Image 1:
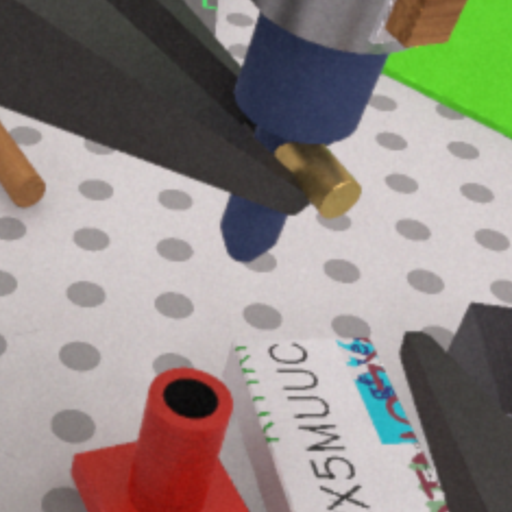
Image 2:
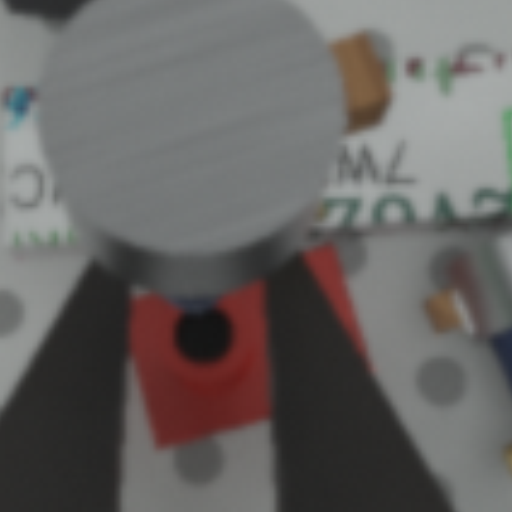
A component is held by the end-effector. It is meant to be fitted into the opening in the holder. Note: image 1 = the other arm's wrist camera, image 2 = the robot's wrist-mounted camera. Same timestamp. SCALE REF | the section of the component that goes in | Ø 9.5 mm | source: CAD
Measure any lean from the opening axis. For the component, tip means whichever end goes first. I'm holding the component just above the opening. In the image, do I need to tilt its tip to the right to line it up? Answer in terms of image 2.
Yes

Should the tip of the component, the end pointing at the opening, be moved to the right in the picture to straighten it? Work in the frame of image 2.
Yes

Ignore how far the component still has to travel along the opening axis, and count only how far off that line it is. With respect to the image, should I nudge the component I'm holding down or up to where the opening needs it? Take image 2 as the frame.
down

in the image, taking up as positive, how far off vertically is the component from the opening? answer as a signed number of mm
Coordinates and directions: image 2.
+1.8 mm

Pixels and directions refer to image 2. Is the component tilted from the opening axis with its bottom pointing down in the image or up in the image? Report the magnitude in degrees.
down, 3 degrees

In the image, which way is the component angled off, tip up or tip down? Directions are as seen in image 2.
Tip down

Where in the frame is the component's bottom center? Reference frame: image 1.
(241, 252)

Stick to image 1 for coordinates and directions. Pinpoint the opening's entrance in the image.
(190, 398)

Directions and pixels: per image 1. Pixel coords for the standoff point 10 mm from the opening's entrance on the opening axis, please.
(200, 359)

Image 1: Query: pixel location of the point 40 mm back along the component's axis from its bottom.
(323, 34)

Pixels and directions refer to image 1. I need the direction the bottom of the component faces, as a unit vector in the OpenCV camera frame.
[-0.15, 0.67, 0.72]

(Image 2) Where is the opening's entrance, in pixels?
(203, 334)

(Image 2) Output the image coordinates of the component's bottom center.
(193, 284)

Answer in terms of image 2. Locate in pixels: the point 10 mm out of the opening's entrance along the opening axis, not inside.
(200, 325)

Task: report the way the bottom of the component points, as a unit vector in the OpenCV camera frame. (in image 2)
[0.00, 0.29, 0.96]

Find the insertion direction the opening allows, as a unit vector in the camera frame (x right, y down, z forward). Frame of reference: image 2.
[0.06, 0.24, 0.97]

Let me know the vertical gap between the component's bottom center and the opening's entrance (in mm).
34.8 mm

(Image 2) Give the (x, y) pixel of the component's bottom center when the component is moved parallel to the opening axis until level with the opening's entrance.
(206, 323)

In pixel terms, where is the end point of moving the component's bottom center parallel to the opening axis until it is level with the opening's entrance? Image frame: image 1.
(201, 400)

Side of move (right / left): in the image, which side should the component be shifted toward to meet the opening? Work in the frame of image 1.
Left

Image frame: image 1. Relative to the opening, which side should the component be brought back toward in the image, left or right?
Left
